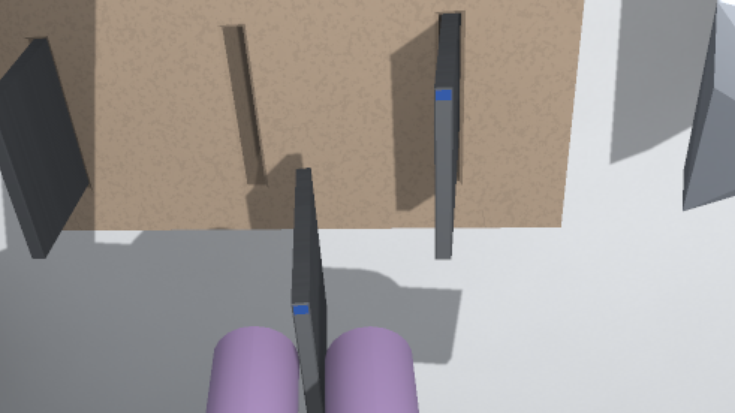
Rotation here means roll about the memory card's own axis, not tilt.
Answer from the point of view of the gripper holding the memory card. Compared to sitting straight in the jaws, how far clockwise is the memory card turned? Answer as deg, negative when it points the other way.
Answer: -6

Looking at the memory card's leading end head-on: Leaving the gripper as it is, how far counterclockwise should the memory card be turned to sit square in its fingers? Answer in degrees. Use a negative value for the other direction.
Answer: 6

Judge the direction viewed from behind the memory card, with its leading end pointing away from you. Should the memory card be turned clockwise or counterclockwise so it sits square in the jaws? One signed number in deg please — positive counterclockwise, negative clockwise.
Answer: -6
